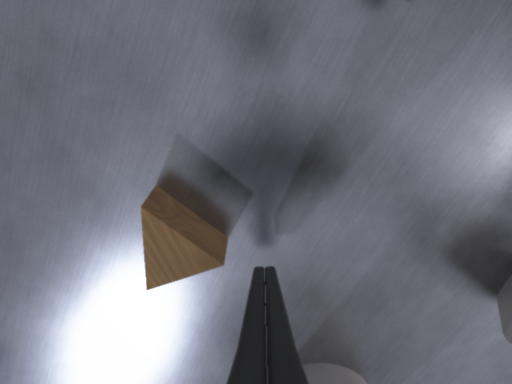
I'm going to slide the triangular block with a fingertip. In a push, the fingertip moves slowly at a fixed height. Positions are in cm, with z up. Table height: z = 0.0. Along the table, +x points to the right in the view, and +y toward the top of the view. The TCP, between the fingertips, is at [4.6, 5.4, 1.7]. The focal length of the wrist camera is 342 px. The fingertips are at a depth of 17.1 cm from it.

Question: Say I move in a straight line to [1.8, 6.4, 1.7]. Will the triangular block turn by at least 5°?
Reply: Yes.
